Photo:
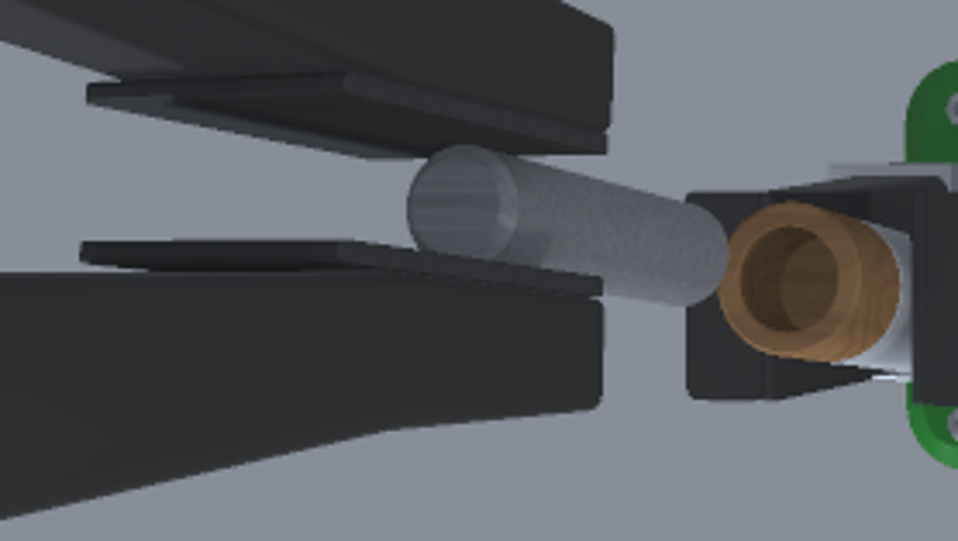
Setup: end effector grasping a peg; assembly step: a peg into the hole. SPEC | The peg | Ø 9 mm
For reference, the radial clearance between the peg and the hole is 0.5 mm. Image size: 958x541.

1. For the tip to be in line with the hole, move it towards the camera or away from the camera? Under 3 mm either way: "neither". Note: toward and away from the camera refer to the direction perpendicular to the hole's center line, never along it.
neither
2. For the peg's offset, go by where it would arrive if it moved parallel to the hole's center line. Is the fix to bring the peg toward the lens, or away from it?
Toward the lens, 1.6 mm.
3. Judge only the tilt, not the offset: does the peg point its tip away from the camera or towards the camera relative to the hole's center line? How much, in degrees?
0.0°
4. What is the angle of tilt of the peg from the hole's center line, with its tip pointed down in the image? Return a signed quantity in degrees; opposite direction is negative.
0.0
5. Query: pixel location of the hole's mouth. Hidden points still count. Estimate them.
[787, 278]
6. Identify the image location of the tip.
[685, 255]
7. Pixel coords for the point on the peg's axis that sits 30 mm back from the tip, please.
[520, 220]
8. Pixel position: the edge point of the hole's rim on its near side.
[835, 289]
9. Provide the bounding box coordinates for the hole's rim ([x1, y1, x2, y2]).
[738, 226, 836, 331]
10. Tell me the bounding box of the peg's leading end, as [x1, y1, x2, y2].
[648, 215, 722, 295]
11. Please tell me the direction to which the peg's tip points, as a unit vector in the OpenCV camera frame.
[0.29, 0.03, 0.96]
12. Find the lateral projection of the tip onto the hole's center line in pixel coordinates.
[701, 260]
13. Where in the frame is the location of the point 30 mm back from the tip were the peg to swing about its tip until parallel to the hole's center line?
[520, 220]
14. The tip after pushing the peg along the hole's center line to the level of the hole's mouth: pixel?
[772, 274]
